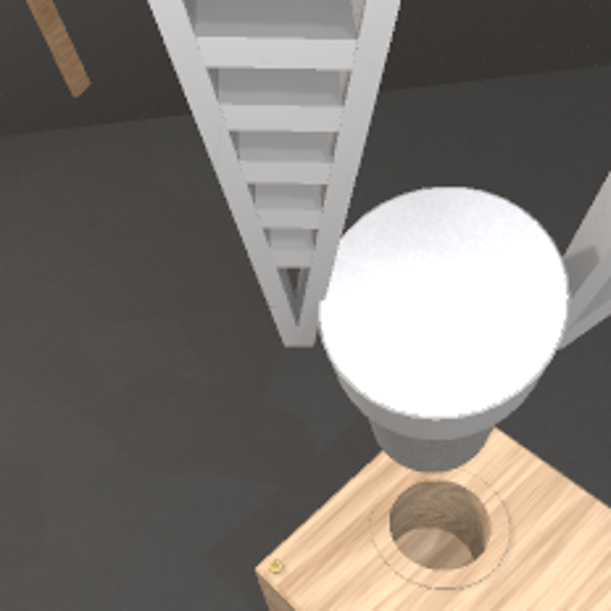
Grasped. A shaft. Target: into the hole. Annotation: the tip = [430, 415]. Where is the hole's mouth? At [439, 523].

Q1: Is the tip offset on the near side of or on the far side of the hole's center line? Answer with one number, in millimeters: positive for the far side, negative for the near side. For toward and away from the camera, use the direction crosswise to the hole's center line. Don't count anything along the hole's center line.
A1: 1
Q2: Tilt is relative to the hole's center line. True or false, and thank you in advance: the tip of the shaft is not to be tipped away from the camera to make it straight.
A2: True
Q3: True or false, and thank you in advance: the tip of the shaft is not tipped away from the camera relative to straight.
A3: False
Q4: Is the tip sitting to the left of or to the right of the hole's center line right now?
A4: left
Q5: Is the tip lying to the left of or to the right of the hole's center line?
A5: left
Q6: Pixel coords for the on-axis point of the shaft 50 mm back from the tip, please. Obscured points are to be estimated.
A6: [433, 369]
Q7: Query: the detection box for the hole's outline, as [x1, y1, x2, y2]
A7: [389, 480, 491, 570]
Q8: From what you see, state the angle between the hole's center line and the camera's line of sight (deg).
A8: 24°
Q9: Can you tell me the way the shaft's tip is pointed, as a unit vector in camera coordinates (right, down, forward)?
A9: [0.25, 0.16, 0.95]
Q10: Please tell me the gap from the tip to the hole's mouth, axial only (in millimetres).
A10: 66 mm
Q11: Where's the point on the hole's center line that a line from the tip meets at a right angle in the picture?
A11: [460, 422]
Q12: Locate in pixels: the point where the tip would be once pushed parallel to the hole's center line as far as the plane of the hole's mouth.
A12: [416, 517]
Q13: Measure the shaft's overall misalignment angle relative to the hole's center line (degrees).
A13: 21°
